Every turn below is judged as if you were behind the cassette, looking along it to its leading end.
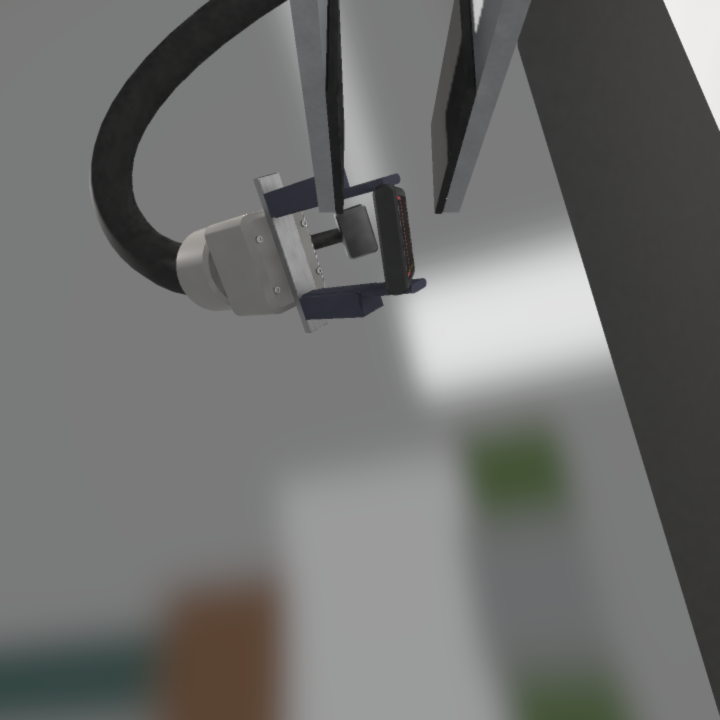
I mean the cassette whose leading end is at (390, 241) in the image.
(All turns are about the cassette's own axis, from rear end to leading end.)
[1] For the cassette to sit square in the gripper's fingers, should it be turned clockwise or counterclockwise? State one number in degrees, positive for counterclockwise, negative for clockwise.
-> -6.7
